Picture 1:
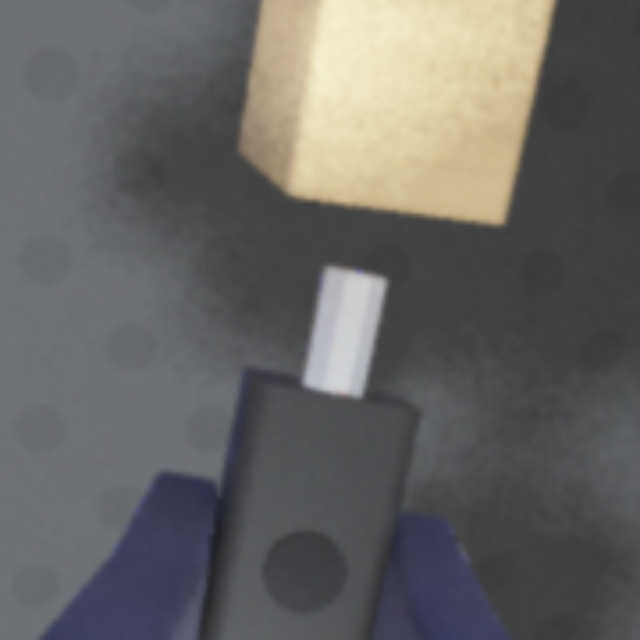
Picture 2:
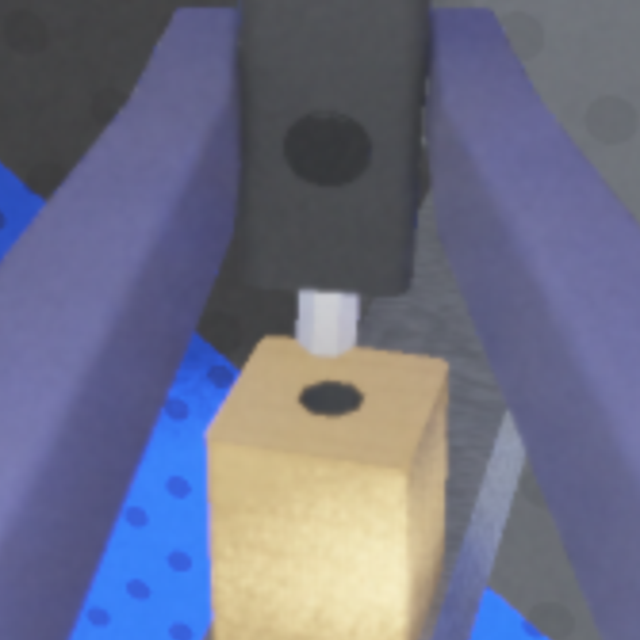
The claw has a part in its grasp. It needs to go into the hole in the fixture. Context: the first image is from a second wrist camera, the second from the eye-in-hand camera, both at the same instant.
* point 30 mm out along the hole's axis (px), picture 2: x=330, y=100
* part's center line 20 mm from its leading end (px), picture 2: x=332, y=157
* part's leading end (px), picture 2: x=327, y=337
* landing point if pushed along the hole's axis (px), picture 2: x=327, y=405
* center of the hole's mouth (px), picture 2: x=331, y=398
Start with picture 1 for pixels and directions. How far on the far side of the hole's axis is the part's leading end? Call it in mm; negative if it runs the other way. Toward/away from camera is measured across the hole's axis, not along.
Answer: -1.1
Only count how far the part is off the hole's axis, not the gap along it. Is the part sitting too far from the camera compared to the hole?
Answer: No
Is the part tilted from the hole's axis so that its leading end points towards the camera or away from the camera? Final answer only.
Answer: away
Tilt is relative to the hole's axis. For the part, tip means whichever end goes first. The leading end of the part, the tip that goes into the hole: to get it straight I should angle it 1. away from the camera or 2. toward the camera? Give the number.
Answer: 2
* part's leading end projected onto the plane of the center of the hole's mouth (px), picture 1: x=371, y=188
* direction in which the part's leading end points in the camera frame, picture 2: [-0.04, 0.84, 0.54]
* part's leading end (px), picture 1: x=355, y=271
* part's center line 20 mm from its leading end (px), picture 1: x=308, y=499
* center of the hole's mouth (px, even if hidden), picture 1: x=367, y=185
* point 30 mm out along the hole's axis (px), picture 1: x=303, y=513
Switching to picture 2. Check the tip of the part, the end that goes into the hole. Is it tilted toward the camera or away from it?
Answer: Away from it
